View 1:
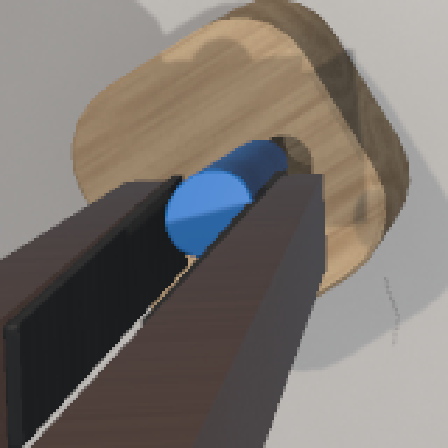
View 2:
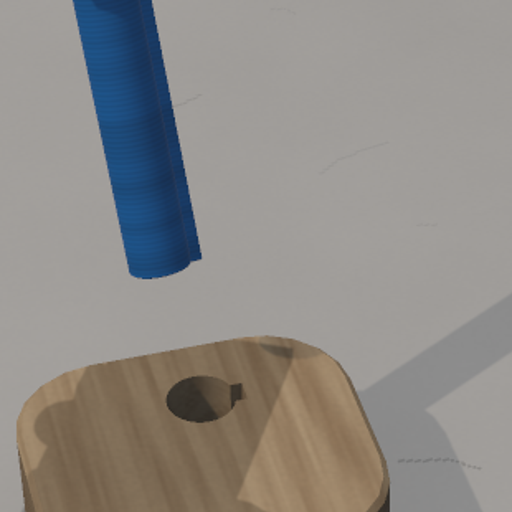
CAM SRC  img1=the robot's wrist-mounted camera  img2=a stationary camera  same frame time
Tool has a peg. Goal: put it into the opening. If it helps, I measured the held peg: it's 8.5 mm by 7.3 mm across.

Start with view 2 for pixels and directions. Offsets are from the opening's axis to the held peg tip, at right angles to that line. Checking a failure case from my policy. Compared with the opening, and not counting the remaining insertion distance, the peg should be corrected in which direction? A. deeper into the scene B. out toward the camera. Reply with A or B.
B
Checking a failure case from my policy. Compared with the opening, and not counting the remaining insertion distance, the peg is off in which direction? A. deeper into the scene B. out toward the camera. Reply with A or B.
A
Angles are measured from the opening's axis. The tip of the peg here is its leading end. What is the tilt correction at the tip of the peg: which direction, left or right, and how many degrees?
Left, 8°
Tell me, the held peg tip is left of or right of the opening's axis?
Left
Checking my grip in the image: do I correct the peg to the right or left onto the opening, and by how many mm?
Right, 4 mm
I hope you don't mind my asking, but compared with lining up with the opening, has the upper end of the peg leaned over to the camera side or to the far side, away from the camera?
Far side
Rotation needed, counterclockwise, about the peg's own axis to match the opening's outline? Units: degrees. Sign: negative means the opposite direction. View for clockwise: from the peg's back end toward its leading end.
-2
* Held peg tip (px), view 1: (257, 169)
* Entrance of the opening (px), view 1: (282, 165)
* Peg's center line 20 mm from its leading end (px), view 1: (240, 184)
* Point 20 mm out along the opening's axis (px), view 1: (224, 222)
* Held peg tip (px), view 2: (160, 267)
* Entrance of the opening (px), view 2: (201, 398)
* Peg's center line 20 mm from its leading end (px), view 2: (126, 101)
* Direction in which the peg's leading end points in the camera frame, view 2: [0.19, 0.90, 0.39]
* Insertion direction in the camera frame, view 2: [0.05, 0.73, 0.68]
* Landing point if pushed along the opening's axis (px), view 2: (167, 376)
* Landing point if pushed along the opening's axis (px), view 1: (302, 127)
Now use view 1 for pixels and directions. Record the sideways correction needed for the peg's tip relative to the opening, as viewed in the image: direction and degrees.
Right, 15°
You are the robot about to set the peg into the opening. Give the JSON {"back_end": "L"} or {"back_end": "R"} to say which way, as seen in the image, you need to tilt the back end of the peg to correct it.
{"back_end": "L"}
